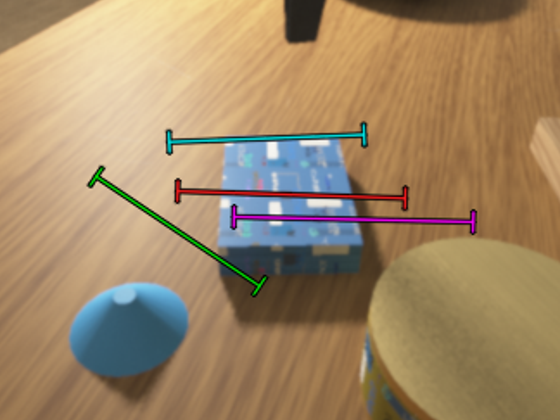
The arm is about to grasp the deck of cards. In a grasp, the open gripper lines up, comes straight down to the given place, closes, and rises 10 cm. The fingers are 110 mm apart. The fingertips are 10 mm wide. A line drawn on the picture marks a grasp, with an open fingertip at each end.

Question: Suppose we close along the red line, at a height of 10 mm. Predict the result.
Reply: It's held firmly, and lifts cleanly.
